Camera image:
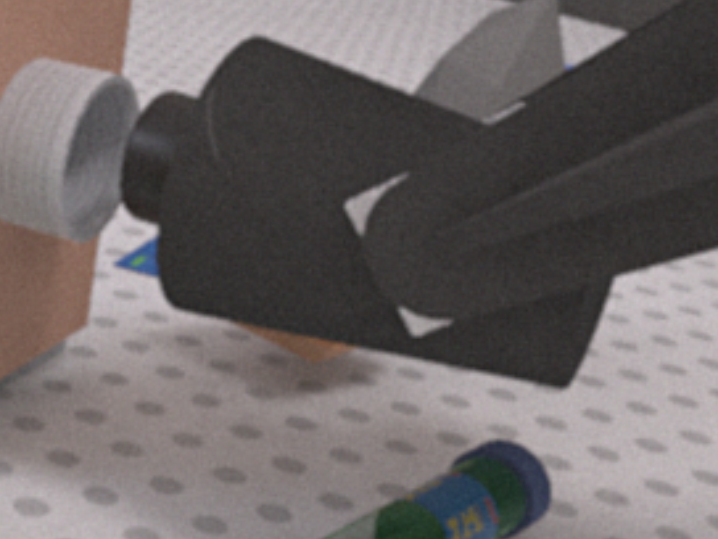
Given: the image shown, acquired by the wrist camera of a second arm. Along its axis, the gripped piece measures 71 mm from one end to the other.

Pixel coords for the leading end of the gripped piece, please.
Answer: x=151, y=154
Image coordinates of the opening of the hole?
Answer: x=101, y=159
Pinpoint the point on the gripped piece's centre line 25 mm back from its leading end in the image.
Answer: x=293, y=196
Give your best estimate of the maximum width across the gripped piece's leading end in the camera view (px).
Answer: 127
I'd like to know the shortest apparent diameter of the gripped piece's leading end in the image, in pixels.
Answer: 51
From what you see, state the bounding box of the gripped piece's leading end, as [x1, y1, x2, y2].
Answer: [119, 92, 180, 214]
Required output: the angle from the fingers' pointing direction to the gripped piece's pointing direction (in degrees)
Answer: 41
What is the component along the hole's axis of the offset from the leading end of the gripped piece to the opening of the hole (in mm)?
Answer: 8.8
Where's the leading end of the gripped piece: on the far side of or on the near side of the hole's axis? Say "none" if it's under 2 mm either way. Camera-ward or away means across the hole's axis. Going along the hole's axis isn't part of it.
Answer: none
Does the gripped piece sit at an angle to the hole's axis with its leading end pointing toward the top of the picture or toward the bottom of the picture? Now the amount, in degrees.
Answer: 2° up
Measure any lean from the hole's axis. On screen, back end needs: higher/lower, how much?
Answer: Higher, 2°
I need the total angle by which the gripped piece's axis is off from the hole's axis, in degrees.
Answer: 2
